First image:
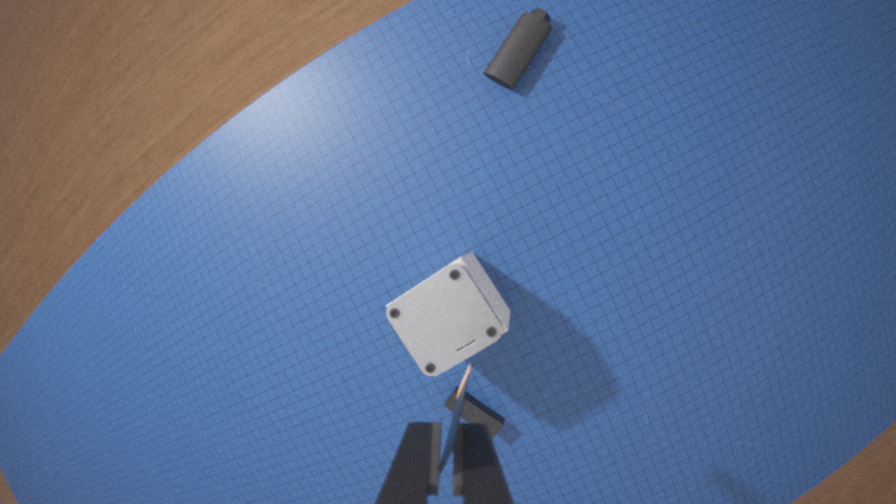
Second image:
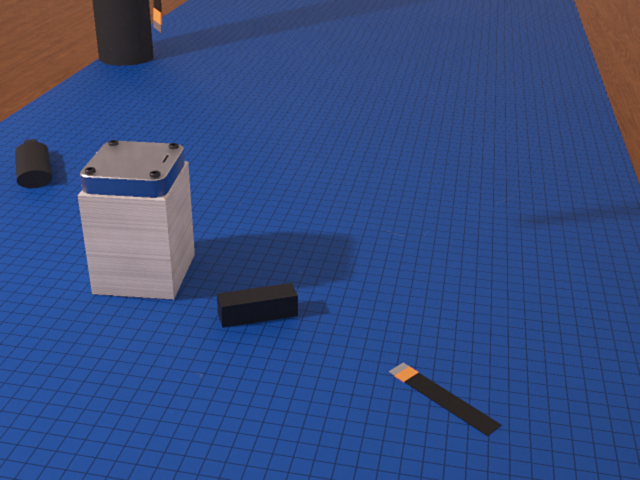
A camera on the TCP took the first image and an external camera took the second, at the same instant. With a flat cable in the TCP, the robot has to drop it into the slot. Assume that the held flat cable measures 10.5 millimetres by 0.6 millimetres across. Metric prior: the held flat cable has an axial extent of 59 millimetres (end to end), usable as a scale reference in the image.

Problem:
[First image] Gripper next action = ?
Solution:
Tilt the flat cable's tail end 3.0° toward the top of the picture, pivoting on its leading end. Twist it 35.1° clockwise, as seen from its tail end. Move the flat cable 7.3 mm left and 6.4 mm toward the bottom of the picture. Then push it straight in.

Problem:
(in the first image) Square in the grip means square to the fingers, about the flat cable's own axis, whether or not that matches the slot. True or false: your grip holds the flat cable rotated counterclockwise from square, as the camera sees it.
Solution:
False

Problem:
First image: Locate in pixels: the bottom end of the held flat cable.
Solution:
(465, 375)

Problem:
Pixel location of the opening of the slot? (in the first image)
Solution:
(466, 345)

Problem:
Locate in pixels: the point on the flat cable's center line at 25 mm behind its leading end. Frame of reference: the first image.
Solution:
(458, 405)

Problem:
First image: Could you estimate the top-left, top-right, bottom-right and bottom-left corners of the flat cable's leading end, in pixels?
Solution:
(470, 362), (471, 363), (460, 387), (459, 387)

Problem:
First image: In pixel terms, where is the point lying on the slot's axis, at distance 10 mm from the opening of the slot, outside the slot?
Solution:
(463, 350)

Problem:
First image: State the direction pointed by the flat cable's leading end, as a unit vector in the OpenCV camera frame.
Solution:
[0.13, -0.11, 0.98]

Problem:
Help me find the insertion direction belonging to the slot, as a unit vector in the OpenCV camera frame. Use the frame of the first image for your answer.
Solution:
[0.17, -0.06, 0.98]

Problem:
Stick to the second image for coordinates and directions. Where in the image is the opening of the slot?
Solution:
(165, 158)

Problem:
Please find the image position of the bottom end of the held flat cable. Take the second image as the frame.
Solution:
(157, 29)

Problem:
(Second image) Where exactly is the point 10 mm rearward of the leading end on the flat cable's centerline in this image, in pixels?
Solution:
(157, 10)

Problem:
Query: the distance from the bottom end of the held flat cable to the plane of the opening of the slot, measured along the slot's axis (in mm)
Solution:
66.0

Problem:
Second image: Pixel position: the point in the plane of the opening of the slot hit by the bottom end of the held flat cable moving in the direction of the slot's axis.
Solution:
(167, 150)

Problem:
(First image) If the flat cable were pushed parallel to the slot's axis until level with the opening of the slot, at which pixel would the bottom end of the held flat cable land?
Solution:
(480, 333)

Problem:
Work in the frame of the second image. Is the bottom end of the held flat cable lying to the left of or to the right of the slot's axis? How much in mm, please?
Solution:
1.5 mm right

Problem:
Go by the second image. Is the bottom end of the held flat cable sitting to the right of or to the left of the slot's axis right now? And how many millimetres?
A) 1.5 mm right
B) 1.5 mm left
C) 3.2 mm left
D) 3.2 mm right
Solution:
A
